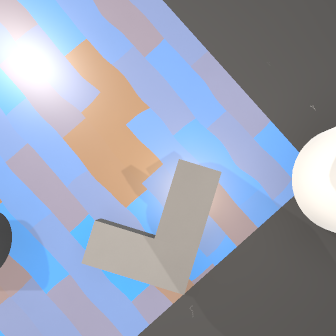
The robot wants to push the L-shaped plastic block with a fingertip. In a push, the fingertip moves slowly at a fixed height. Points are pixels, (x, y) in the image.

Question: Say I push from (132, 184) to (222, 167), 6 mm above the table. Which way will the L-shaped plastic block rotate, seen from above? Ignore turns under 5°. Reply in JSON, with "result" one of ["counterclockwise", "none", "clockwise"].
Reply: {"result": "clockwise"}

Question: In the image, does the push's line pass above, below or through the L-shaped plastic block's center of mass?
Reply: Above it

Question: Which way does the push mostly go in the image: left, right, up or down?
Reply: right
